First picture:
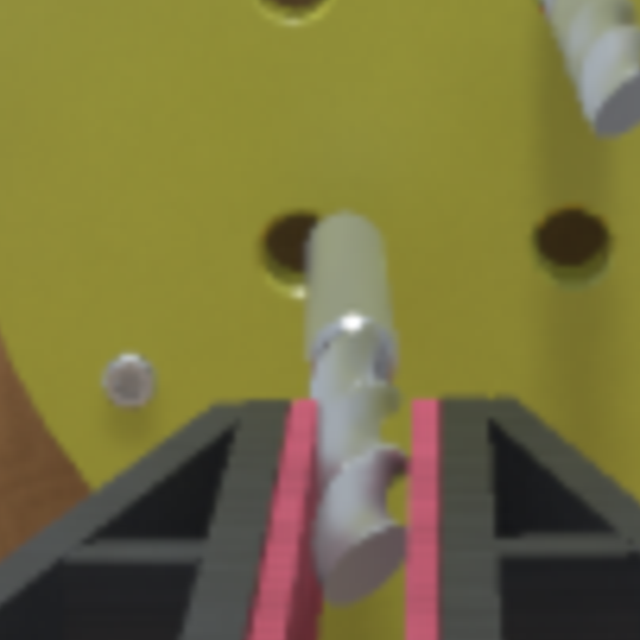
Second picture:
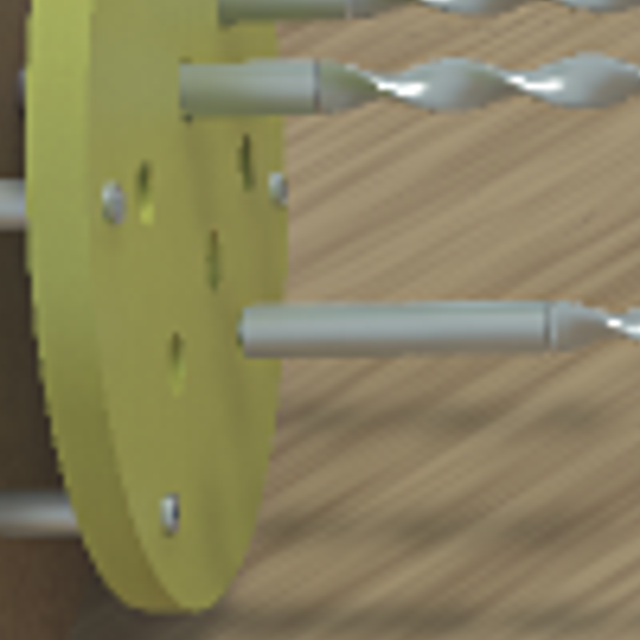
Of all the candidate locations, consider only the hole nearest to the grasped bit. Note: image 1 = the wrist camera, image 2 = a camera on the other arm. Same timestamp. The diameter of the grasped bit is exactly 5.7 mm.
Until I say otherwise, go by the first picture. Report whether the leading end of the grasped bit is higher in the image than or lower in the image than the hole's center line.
Higher
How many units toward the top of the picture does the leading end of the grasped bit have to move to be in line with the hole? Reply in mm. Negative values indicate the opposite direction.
-1.8
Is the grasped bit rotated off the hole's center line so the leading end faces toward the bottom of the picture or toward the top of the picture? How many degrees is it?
0 degrees
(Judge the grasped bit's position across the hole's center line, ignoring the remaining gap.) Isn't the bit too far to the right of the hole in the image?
Yes
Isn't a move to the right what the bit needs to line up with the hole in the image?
No
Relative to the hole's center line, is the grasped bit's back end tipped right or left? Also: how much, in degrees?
1 degree right
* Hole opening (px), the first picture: (300, 252)
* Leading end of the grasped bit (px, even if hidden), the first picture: (345, 249)
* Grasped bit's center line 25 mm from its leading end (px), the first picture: (351, 329)
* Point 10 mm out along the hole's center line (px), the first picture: (297, 282)
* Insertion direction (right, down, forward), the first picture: [-0.02, -0.20, 0.98]
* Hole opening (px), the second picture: (176, 365)
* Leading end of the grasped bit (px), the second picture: (241, 332)
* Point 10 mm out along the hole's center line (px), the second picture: (266, 364)
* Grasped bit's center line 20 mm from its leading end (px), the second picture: (424, 329)
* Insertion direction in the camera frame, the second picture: [-0.98, -0.03, 0.20]
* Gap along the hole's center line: 6.8 mm
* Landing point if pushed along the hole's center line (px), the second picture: (180, 333)
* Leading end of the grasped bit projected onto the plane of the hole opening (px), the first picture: (346, 229)
